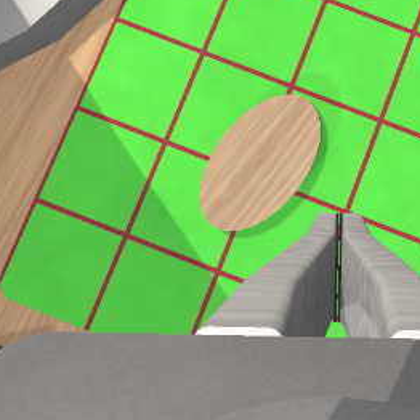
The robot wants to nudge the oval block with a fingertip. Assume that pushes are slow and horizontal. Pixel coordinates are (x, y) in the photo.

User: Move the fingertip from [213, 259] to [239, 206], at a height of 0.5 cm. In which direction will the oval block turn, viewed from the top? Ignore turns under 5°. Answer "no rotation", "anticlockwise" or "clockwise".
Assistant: no rotation
